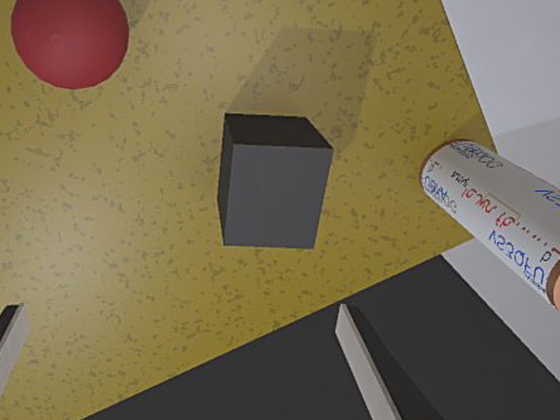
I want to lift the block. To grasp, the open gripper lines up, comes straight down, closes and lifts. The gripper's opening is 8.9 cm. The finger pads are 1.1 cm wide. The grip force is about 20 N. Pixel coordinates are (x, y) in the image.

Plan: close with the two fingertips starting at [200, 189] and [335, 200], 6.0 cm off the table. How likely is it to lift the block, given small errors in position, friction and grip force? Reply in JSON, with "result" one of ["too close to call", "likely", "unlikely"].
{"result": "likely"}
